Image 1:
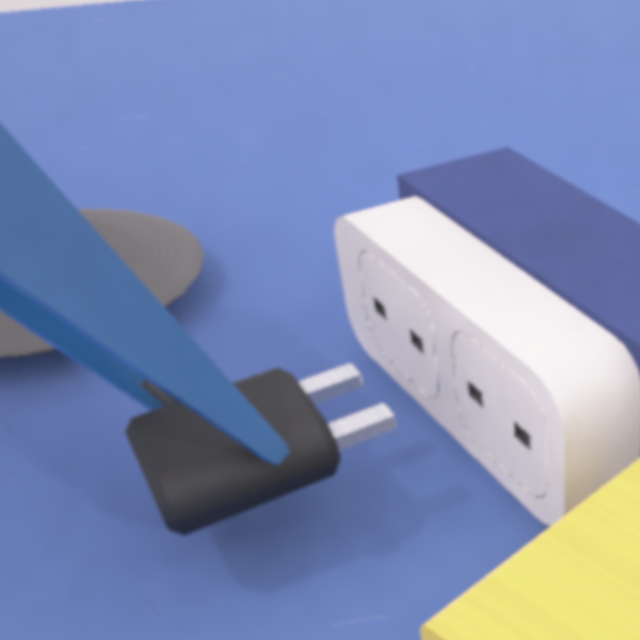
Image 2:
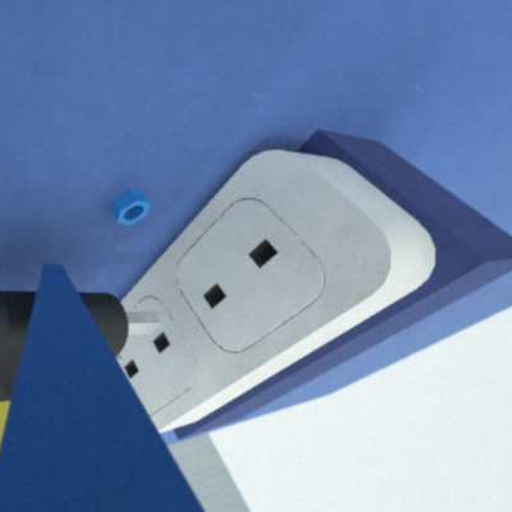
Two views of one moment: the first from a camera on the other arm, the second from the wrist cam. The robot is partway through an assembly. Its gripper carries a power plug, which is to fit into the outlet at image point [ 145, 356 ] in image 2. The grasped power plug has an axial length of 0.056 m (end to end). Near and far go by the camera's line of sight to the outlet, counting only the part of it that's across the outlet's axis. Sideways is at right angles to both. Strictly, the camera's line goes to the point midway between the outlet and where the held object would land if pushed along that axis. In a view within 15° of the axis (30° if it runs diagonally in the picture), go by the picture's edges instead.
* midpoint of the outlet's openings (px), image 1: (498, 414)
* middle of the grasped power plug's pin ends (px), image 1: (374, 394)
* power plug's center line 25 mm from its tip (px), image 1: (278, 430)
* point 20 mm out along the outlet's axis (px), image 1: (428, 443)
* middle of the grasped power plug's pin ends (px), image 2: (134, 341)
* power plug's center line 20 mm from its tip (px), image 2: (83, 344)
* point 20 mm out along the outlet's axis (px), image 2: (104, 364)
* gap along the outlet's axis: 22.5 mm
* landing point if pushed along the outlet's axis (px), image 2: (183, 333)
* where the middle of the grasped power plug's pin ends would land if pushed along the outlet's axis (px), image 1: (451, 365)
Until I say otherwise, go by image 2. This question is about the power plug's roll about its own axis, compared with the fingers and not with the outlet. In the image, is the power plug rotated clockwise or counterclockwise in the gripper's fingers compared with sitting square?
clockwise
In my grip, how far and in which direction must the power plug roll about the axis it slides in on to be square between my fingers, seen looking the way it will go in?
30° counterclockwise
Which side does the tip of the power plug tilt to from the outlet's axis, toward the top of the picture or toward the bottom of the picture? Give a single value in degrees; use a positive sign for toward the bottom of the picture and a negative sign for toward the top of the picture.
+5
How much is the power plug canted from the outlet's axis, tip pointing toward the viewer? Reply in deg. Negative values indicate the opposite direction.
-3
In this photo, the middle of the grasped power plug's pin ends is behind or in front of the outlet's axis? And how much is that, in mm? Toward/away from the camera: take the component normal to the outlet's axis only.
22.3 mm in front
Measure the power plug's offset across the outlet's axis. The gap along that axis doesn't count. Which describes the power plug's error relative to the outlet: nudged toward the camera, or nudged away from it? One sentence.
It's nudged toward the camera.
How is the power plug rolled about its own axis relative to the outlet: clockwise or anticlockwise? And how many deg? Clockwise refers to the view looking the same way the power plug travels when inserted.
2° anticlockwise
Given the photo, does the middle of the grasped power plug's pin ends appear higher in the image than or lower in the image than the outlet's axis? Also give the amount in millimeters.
5.5 mm higher
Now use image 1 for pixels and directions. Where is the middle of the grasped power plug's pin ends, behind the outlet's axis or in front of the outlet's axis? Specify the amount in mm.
16.2 mm behind
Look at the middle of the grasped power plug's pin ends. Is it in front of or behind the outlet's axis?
behind
